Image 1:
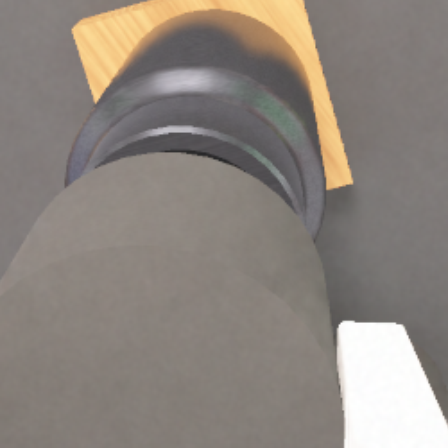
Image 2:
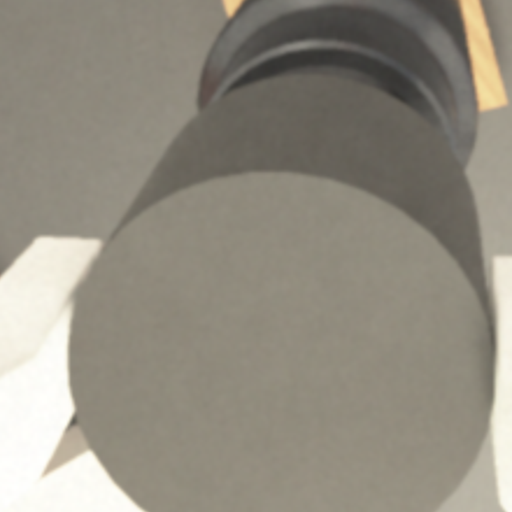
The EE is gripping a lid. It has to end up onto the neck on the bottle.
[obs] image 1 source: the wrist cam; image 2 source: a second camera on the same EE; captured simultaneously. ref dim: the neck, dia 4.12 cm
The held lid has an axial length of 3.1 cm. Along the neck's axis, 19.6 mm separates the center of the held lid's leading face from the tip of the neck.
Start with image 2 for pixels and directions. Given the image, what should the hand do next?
It's lined up and straight, so slide it straight on.
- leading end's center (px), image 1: [170, 300]
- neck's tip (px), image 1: [182, 247]
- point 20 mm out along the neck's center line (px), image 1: [170, 305]
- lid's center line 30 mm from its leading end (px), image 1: [144, 427]
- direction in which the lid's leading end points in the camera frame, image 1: [0.04, -0.19, 0.98]
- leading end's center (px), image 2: [311, 234]
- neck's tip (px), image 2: [324, 170]
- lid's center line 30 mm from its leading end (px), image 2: [280, 368]
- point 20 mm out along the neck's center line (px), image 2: [311, 232]
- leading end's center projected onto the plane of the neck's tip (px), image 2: [324, 173]
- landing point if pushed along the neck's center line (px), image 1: [183, 244]
